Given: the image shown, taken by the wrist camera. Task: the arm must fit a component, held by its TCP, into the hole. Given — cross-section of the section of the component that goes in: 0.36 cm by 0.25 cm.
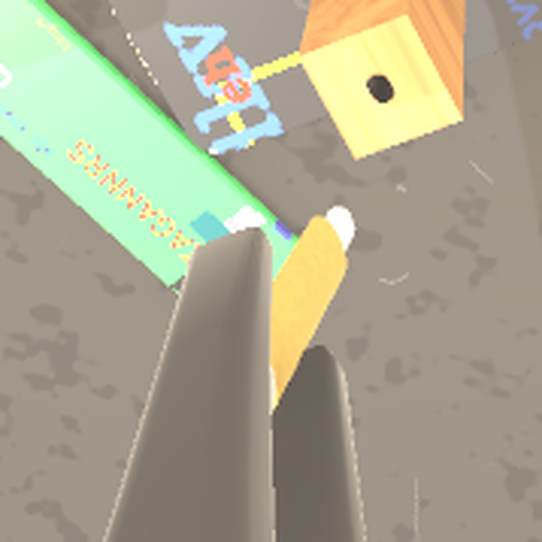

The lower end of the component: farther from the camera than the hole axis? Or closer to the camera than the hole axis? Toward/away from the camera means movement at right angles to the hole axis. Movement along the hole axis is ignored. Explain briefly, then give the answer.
Tip at (343, 219), hole at (380, 88)
Gap along the axis ≈ 29.2 mm
Pushed straight in, it lands at (364, 76)
Its miss has a component of 9.2 px closer to the camera
Scale that way ≈ 7.07 px/mm
Offset = 9.2 / 7.07 = 1.3 mm
So: Closer
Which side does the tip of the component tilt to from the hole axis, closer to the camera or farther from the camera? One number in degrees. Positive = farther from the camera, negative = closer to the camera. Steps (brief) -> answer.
Tip at (343, 219)
20 mm back along its center line: (295, 304)
If it were straight, that would be at (324, 351)
The difference has a component of 36.5 px closer to the camera
At about 8.86 px/mm, that's 36.5 / 8.86 = 4.1 mm
Its rear end leans asin(4.1 / 20) = 12° that way, so its tip points farther from the camera
So: 12
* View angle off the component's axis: 26°
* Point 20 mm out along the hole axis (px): (369, 182)
